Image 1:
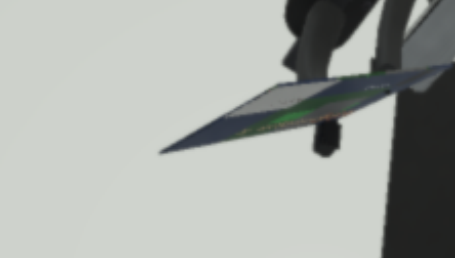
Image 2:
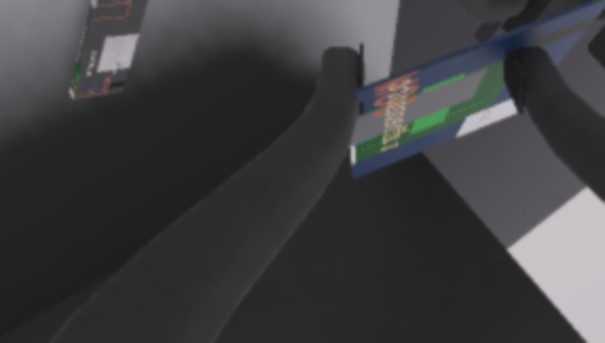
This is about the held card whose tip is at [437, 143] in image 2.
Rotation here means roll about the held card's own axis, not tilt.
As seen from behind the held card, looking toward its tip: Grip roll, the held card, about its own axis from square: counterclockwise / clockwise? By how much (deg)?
Counterclockwise, 21.1°
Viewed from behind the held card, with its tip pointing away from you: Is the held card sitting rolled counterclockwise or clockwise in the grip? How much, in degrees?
Counterclockwise, 21.1°
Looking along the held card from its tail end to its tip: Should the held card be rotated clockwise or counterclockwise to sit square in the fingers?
Clockwise
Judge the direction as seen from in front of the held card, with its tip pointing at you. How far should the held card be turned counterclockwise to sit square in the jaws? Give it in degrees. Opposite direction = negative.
21.1
